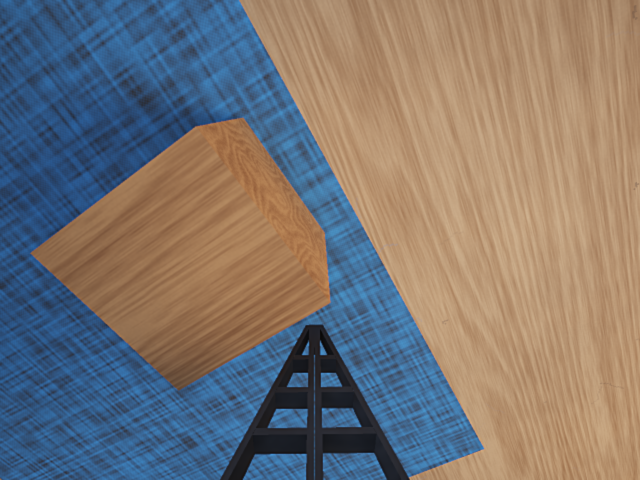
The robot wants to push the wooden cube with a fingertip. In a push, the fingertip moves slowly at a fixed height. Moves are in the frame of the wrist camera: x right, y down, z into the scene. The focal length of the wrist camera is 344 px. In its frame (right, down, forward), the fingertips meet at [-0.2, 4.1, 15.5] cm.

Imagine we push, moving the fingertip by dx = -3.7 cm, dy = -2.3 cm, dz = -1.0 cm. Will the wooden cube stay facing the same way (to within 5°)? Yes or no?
No

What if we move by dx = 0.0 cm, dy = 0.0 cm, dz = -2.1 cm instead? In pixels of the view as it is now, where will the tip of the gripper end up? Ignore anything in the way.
[313, 344]

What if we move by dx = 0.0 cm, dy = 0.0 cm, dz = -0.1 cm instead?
[314, 331]

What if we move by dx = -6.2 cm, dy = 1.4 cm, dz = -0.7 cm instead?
[169, 367]
